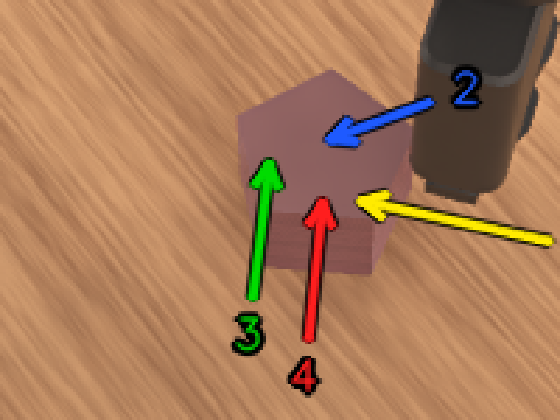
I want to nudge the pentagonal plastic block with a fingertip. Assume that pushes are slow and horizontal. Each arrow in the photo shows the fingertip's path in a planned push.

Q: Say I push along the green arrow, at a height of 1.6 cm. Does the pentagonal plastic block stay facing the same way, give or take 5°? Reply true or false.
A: false
